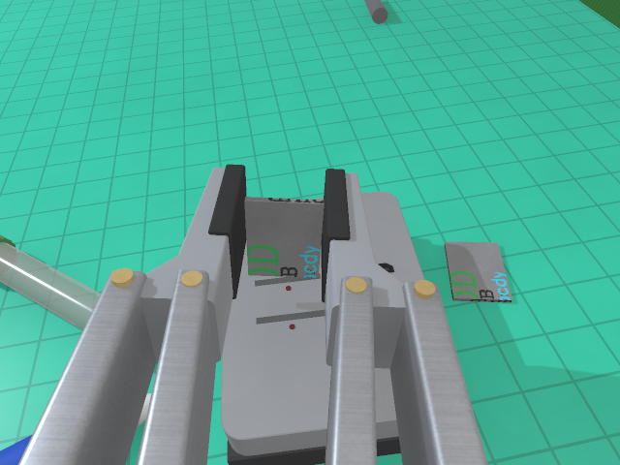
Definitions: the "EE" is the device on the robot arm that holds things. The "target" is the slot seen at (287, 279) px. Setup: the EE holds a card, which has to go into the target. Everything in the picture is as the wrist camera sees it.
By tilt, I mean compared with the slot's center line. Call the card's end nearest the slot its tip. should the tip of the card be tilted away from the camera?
yes
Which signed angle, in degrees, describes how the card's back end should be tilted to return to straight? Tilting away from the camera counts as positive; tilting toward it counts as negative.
-6°
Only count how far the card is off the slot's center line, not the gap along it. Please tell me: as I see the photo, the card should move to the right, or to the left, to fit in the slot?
To the right
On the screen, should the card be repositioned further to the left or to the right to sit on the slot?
It should be repositioned further to the right.
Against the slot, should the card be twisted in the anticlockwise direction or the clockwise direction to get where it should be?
anticlockwise
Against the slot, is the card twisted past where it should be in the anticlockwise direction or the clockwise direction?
clockwise
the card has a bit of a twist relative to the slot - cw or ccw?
cw
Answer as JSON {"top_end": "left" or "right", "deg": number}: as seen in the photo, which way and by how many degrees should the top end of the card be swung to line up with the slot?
{"top_end": "left", "deg": 6}
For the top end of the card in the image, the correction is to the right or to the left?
left
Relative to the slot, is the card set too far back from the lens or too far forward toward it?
Too far forward toward the lens, 7 mm.
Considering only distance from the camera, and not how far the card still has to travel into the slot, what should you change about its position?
Move it farther from the camera
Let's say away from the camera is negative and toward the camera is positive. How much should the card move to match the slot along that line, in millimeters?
-7 mm
